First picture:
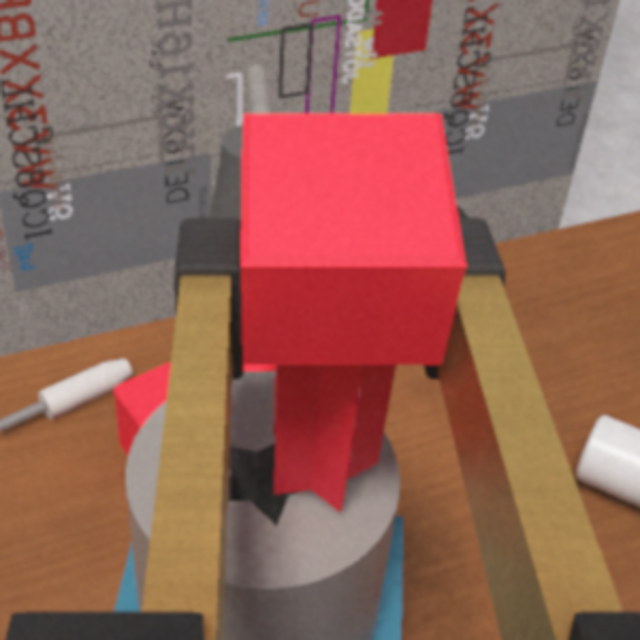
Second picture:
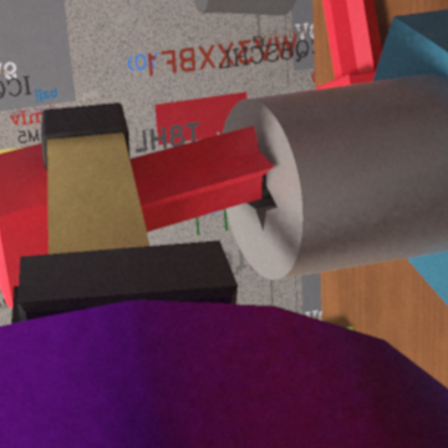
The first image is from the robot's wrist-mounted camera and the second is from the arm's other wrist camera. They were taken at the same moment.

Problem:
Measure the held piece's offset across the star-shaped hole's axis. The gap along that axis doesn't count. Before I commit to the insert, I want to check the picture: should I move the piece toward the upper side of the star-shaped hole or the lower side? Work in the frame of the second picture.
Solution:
Move it toward the lower side in the picture.
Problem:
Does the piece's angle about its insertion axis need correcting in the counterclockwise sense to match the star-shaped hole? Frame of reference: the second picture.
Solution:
No.
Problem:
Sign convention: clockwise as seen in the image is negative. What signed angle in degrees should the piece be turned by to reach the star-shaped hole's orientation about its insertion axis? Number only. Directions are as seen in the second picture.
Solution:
-7
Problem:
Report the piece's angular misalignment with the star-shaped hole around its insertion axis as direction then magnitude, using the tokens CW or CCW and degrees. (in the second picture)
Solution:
CCW 7
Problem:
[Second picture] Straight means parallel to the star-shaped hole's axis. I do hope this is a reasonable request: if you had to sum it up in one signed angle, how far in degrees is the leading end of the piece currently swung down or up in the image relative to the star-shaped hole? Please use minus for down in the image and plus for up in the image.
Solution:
+7°
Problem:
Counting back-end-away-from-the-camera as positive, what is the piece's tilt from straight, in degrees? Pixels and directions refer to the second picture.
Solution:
-8 degrees
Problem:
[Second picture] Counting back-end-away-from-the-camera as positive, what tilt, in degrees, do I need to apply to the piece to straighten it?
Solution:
8 degrees
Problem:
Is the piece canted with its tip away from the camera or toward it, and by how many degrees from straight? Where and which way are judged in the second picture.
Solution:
Tip away from the camera, 8°
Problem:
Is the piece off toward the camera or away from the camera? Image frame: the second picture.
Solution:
toward the camera
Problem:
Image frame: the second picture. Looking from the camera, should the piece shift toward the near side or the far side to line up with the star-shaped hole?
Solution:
Far side
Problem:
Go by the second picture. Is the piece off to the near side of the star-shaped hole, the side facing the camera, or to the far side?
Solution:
near
